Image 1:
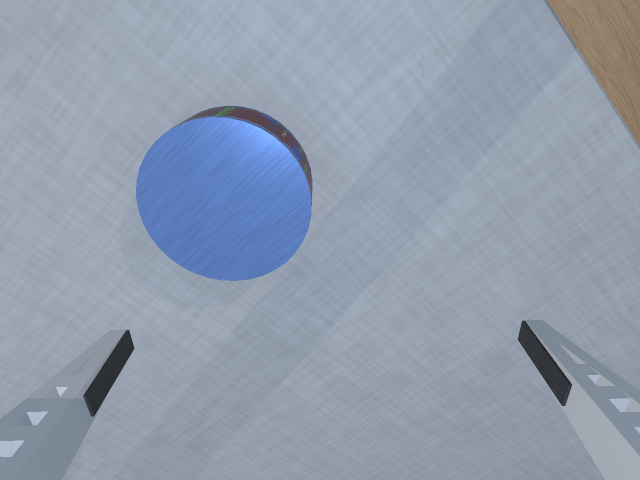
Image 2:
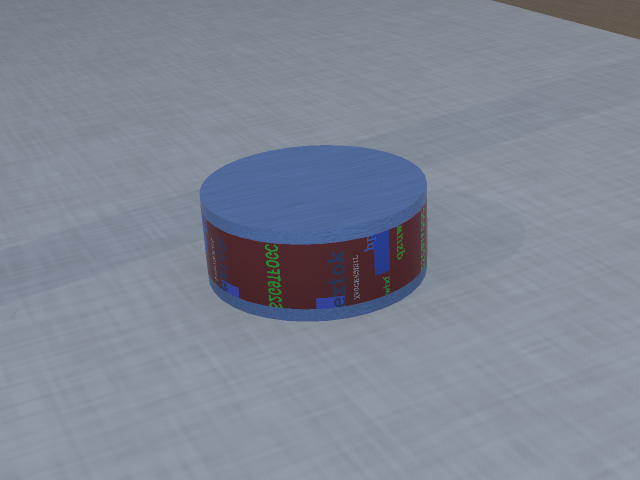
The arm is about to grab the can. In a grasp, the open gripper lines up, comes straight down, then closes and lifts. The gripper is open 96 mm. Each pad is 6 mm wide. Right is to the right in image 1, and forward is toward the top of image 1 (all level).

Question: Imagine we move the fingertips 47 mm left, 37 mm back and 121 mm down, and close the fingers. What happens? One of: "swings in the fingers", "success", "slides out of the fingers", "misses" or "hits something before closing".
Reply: slides out of the fingers

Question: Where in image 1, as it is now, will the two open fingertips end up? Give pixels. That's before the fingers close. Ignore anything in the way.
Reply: (150, 248) and (323, 244)

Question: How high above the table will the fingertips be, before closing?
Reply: 20 mm

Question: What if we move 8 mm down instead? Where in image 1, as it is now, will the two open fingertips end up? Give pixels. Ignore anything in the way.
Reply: (144, 319) and (506, 310)

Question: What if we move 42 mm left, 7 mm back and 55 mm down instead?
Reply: (83, 259) and (338, 252)

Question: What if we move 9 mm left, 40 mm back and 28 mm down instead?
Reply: (162, 377) and (433, 370)

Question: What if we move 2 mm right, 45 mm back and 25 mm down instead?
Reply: (191, 393) and (465, 387)

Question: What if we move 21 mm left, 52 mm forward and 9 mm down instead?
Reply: (2, 119) and (455, 106)

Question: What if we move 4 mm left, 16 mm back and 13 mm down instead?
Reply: (148, 353) and (475, 345)

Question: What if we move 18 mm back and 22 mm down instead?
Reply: (172, 339) and (475, 331)
